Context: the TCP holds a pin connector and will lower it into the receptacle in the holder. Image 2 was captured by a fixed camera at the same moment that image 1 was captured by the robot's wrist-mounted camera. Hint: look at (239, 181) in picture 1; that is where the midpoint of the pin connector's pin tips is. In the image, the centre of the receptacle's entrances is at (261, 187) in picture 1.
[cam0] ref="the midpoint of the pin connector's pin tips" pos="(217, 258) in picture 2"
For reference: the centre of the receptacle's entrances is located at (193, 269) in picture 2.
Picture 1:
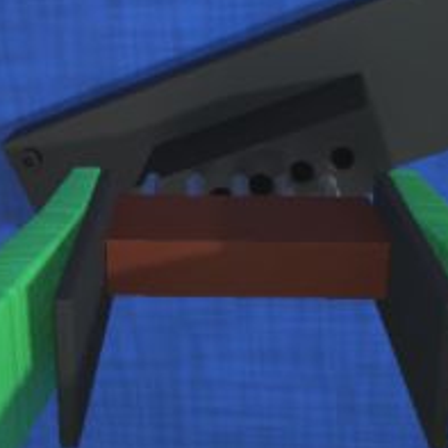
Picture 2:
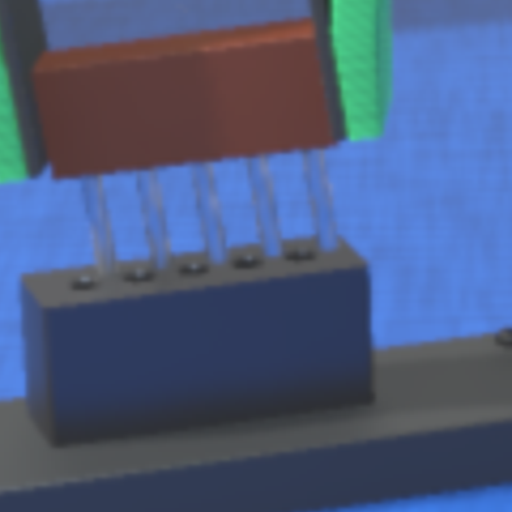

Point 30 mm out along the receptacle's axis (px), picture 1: (249, 274)
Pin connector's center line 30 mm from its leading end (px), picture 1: (245, 261)
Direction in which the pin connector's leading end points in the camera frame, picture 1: [0.02, -0.27, 0.96]
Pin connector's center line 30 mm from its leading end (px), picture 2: (181, 60)
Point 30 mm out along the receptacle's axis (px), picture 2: (183, 68)
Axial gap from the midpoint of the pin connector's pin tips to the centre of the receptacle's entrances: 2.2 mm
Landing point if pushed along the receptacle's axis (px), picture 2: (218, 273)
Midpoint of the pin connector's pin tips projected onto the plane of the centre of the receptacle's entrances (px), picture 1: (240, 176)
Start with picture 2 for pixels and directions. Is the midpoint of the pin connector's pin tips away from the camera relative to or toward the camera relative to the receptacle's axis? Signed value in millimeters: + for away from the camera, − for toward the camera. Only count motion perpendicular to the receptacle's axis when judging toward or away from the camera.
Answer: -2.4
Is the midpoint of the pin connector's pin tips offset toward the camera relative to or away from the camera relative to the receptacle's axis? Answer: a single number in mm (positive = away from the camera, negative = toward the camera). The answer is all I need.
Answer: -2.4
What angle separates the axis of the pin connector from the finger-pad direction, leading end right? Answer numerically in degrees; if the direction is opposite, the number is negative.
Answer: 0
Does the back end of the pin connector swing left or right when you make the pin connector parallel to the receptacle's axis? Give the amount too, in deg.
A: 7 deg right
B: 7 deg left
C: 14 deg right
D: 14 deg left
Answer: A
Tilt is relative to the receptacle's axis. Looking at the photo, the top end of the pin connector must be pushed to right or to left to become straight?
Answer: right
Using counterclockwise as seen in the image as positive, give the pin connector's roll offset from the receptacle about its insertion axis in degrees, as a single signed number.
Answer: -24
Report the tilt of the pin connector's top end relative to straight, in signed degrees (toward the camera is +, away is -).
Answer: +2°
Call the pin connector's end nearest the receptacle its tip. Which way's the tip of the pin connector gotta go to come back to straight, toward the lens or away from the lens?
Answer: Toward
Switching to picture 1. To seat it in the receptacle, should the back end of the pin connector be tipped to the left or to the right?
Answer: left
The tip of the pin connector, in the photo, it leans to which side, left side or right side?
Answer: left
